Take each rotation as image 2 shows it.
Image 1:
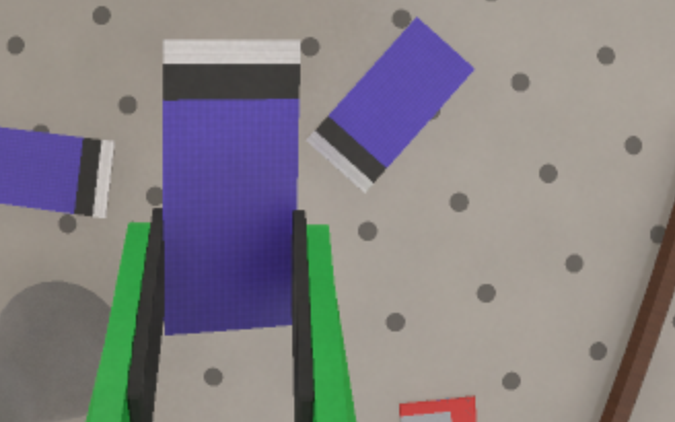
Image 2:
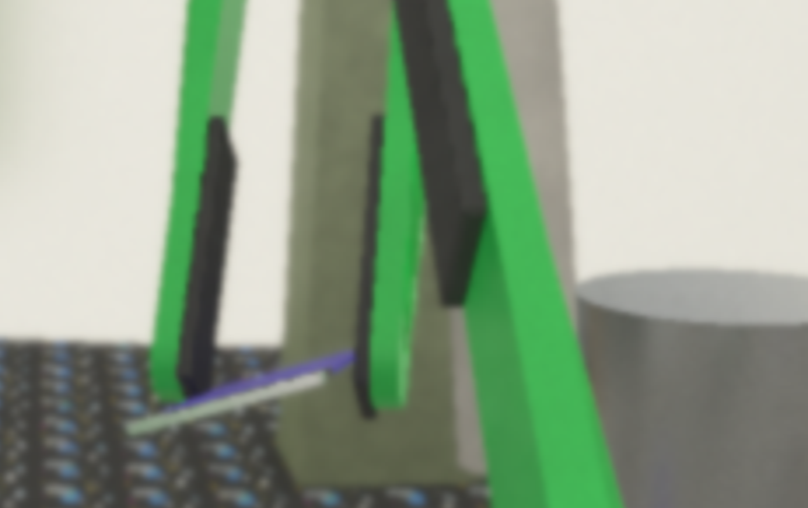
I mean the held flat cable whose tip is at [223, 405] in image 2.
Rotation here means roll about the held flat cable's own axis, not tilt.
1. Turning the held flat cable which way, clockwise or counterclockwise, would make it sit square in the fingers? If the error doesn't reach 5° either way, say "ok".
Clockwise

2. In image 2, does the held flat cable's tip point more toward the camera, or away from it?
Toward
